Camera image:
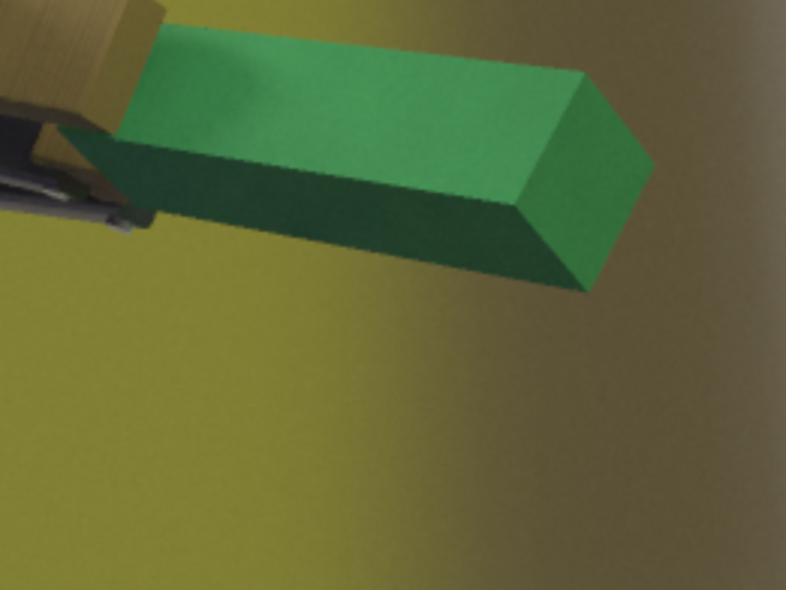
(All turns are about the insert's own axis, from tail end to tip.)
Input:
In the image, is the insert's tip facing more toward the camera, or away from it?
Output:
Toward

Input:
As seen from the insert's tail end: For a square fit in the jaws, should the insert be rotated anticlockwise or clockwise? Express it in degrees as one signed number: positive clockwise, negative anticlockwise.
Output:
12.1
